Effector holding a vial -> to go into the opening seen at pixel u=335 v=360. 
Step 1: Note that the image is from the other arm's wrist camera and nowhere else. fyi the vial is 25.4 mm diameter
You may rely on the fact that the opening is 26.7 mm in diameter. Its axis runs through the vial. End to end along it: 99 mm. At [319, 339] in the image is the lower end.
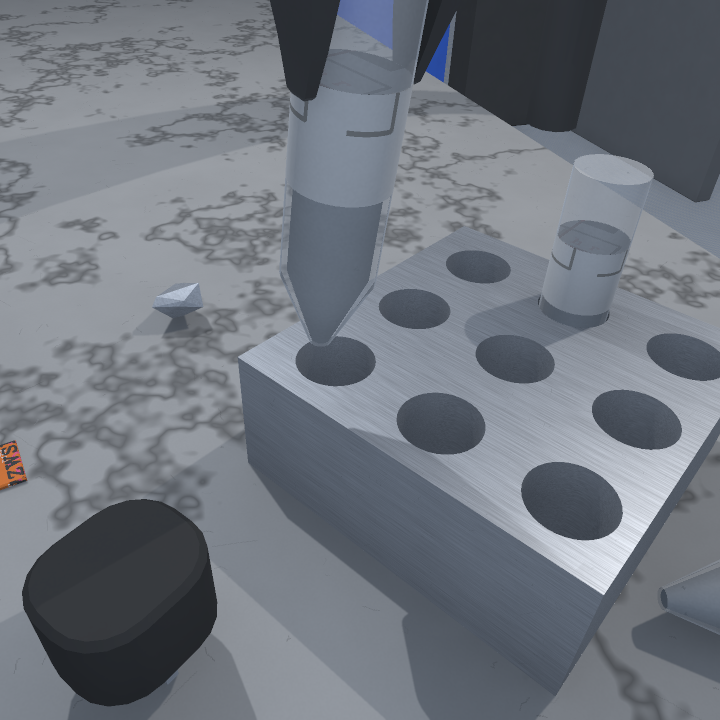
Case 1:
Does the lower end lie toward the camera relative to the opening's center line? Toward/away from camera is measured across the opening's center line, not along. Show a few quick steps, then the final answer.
Lower end at [319, 339], opening at [335, 360]
Gap along the axis ≈ 24.3 mm
Pushed straight in, it lands at [319, 402]
Its miss has a component of 42.9 px toward the camera
Scale that way ≈ 2.02 px/mm
Offset = 42.9 / 2.02 = 21.2 mm
Answer: Yes
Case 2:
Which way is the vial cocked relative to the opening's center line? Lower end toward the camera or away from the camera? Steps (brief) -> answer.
Lower end at [319, 339]
50 mm back along its center line: [340, 177]
If it were straight, that would be at [319, 169]
The difference has a component of 5.9 px toward the camera
At about 1.71 px/mm, that's 5.9 / 1.71 = 3.5 mm
Its upper end leans asin(3.5 / 50) = 4° that way, so its lower end points away from the camera
Answer: Away
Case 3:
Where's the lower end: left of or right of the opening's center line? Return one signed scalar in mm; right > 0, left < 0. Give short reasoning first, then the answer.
Lower end at [319, 339], opening at [335, 360]
Gap along the axis ≈ 24.3 mm
Pushed straight in, it lands at [319, 402]
Its miss has a component of 15.3 px left
Scale that way ≈ 3.13 px/mm
Offset = 15.3 / 3.13 = 4.9 mm
Answer: -4.9
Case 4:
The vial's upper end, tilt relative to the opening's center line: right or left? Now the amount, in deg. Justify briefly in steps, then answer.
Lower end at [319, 339]
50 mm back along its center line: [340, 177]
If it were straight, that would be at [319, 169]
The difference has a component of 20.5 px right
At about 4.26 px/mm, that's 20.5 / 4.26 = 4.8 mm
Its upper end leans asin(4.8 / 50) = 6° that way, so its lower end points left
Answer: Right, 6 degrees
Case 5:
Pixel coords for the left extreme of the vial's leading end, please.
[308, 338]
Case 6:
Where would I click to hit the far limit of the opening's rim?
[335, 336]
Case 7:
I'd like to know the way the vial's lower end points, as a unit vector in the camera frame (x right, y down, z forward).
[-0.14, 0.73, 0.67]
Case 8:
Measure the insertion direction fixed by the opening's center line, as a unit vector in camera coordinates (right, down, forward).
[-0.04, 0.78, 0.62]
